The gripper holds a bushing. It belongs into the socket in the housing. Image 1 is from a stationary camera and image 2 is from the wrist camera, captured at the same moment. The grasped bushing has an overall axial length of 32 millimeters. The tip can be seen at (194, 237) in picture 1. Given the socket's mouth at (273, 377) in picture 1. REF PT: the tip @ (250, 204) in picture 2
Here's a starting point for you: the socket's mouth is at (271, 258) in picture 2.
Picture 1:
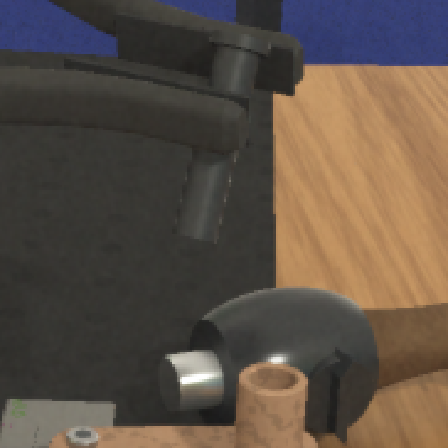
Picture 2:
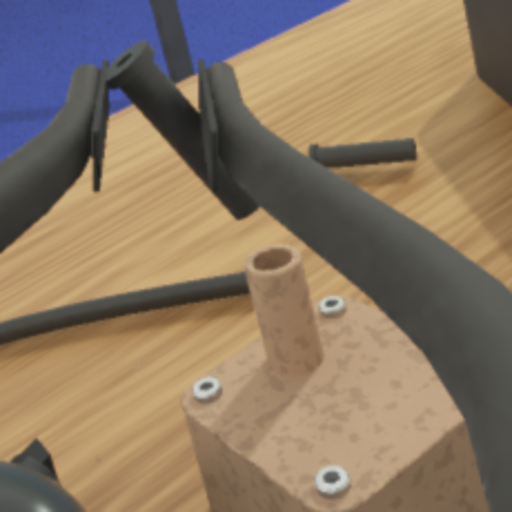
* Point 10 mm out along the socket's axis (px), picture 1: (277, 319)
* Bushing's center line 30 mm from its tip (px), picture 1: (238, 50)
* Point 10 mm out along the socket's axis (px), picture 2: (259, 209)
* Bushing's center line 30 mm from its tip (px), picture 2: (132, 70)
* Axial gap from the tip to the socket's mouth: 19.3 mm
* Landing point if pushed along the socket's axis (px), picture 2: (275, 306)
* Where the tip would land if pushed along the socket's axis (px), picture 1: (188, 349)
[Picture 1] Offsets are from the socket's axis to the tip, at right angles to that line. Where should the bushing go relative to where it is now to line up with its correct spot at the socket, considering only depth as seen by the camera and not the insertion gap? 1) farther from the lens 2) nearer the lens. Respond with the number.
2
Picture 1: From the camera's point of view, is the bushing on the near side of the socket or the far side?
The far side.
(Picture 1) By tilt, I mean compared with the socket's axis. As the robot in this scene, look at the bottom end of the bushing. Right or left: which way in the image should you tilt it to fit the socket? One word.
right
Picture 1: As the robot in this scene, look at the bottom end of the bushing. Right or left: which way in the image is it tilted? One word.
left
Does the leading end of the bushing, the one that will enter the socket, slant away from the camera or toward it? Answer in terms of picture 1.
toward
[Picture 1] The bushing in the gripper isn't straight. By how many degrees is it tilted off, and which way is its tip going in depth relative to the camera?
24°, tip toward the camera
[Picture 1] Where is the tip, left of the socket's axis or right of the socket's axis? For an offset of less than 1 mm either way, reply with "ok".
Left
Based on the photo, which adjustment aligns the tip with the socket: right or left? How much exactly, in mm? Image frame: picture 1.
Right, 13.5 mm
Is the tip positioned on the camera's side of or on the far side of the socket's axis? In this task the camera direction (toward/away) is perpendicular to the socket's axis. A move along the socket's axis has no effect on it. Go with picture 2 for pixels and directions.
Camera's side
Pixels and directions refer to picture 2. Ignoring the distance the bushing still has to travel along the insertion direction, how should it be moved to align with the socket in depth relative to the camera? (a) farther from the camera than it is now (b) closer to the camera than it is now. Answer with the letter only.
a
